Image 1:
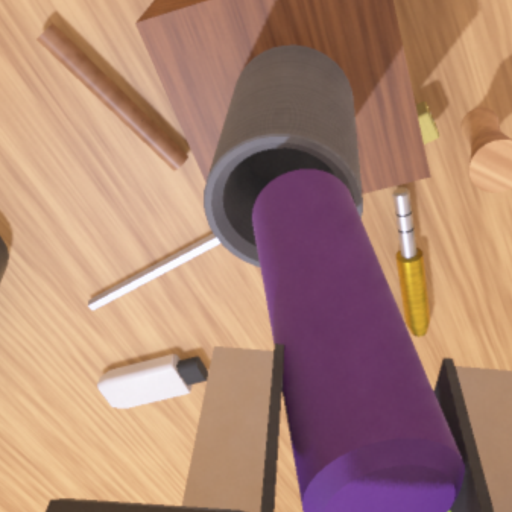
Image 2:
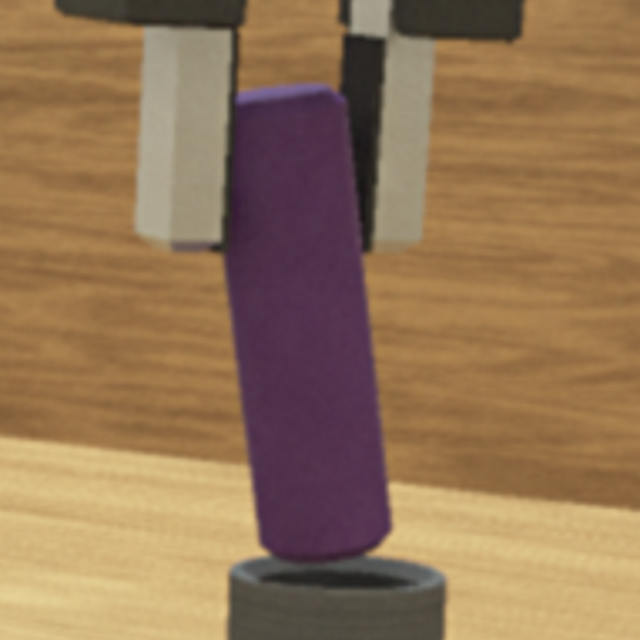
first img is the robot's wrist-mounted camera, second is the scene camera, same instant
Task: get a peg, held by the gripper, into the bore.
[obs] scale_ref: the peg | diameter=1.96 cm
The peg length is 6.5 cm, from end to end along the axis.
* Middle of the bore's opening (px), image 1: [283, 208]
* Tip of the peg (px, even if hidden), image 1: [302, 209]
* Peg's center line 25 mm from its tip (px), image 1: [325, 290]
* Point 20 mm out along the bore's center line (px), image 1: [277, 267]
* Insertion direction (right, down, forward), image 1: [0.01, -0.59, 0.81]
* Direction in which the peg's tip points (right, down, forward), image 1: [-0.17, -0.59, 0.79]
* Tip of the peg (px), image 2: [327, 548]
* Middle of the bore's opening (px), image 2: [338, 571]
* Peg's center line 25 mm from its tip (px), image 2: [307, 378]
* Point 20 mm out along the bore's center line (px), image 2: [343, 434]
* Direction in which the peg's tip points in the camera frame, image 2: [0.11, 0.95, 0.29]
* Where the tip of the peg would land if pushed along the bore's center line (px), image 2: [326, 576]
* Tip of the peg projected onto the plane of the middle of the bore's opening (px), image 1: [302, 198]

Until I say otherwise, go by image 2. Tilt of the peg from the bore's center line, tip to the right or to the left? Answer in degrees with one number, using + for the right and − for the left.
9

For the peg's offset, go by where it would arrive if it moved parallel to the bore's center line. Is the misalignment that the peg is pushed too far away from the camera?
No

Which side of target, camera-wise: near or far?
Near.

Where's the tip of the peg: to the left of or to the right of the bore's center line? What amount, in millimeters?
1.7 mm left

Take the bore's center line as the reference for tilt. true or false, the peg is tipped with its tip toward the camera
false

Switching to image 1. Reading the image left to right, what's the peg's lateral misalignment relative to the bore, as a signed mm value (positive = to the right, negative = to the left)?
+3.7 mm

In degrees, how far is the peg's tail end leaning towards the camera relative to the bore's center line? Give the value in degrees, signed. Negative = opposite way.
0
